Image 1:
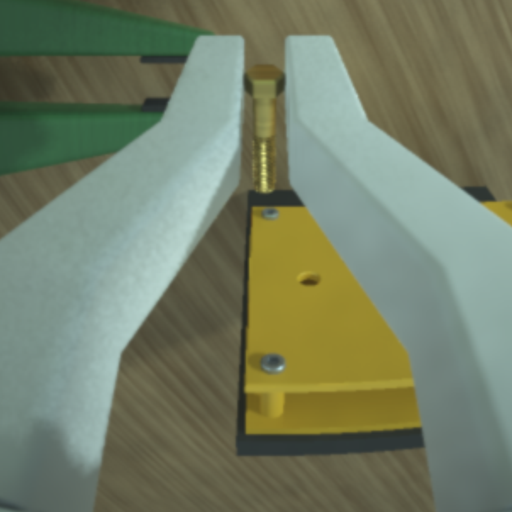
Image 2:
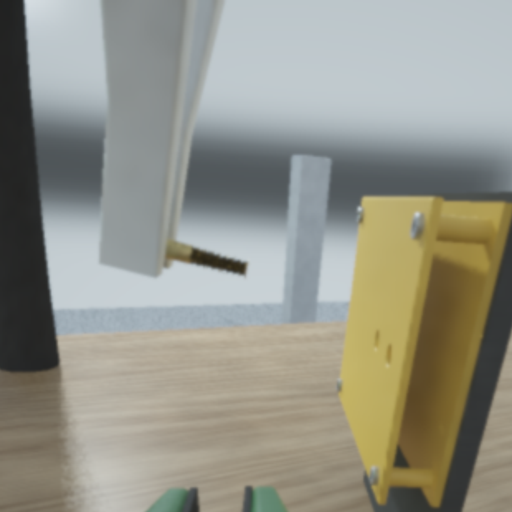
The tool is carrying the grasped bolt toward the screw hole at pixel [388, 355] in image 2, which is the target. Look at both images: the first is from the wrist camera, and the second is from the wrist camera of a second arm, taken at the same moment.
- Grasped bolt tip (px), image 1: (264, 186)
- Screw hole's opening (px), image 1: (309, 278)
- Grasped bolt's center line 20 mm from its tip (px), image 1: (264, 92)
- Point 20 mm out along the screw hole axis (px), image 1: (313, 209)
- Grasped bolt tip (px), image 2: (247, 269)
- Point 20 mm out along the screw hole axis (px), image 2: (311, 350)
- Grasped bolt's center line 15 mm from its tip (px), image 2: (177, 251)
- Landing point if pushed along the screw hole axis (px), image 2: (413, 281)
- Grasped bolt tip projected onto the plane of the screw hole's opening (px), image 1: (263, 331)
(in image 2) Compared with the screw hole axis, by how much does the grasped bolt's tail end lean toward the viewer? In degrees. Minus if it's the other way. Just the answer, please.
2.4
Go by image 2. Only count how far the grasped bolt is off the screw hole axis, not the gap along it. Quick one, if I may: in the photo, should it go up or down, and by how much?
Down, 16.9 mm
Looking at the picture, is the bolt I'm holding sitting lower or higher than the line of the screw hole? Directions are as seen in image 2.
higher
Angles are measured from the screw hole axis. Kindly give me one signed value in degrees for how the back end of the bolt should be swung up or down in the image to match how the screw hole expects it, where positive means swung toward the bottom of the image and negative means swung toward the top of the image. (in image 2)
+10.0°
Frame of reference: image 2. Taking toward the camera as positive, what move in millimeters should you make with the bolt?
-14.6 mm
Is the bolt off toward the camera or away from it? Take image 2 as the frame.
toward
